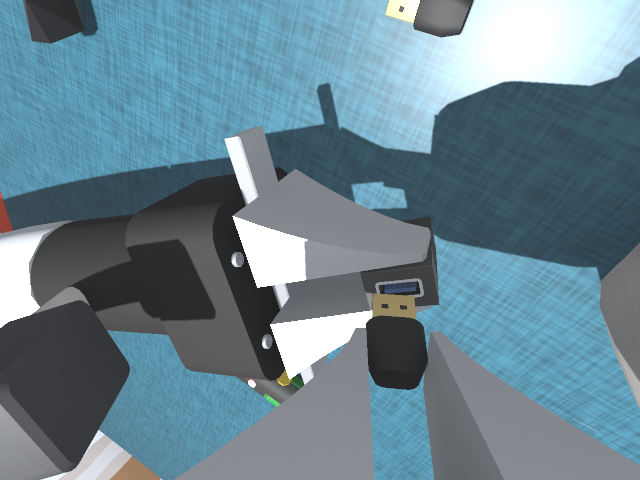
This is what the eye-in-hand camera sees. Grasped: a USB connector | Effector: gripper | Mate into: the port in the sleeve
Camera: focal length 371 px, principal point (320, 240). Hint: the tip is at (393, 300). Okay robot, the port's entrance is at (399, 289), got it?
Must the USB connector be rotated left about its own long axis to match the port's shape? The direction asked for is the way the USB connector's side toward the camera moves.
Yes
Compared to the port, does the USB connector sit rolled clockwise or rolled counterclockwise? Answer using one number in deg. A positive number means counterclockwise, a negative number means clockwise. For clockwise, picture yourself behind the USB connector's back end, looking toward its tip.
-15
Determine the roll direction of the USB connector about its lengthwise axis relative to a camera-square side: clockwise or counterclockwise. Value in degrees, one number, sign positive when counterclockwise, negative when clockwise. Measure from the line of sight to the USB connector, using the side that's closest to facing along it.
-6
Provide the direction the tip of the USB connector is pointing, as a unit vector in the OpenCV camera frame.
[0.14, -0.51, 0.85]
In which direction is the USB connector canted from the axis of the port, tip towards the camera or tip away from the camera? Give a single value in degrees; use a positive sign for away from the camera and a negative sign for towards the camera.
-4
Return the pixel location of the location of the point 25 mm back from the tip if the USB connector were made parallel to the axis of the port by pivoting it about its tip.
(385, 359)
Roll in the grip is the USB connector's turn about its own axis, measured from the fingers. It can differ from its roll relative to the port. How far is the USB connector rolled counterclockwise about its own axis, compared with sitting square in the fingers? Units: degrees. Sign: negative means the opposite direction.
1
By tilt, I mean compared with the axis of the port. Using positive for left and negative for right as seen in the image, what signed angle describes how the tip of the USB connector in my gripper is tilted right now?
6°
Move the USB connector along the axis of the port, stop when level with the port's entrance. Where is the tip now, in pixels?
(393, 293)
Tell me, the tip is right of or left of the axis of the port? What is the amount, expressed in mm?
Left, 1 mm
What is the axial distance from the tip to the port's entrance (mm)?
3 mm
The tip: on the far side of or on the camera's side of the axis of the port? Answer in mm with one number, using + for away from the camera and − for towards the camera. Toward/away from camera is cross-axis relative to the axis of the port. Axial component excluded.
2
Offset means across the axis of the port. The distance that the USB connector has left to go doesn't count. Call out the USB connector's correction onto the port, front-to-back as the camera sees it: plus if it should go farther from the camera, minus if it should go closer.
-2 mm
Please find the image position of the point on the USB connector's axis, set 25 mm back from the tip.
(395, 365)
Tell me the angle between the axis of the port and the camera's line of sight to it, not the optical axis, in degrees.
34°
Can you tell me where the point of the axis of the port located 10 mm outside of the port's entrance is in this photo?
(397, 309)
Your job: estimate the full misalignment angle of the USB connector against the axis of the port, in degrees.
7°
